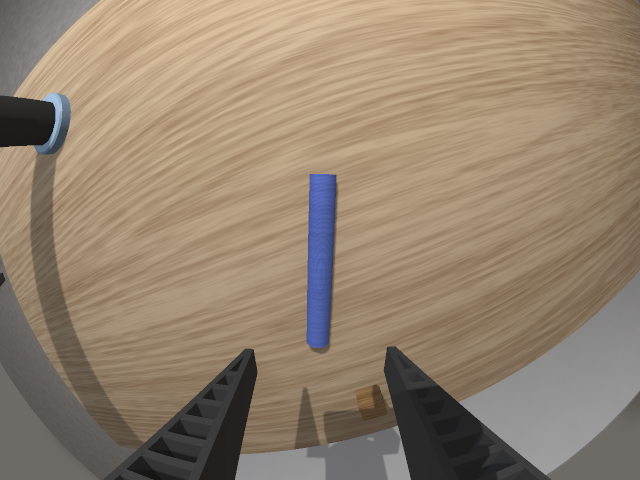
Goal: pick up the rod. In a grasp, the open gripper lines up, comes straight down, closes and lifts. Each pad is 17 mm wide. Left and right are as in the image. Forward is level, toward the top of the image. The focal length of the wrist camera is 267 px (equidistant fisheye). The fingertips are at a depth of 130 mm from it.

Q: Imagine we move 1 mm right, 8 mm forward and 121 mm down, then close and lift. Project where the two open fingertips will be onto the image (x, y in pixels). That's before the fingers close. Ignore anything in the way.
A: (282, 270) and (357, 269)

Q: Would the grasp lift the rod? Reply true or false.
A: false

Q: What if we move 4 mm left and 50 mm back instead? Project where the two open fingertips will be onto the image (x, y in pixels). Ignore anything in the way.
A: (259, 417) and (368, 417)

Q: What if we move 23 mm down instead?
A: (263, 337) and (377, 335)
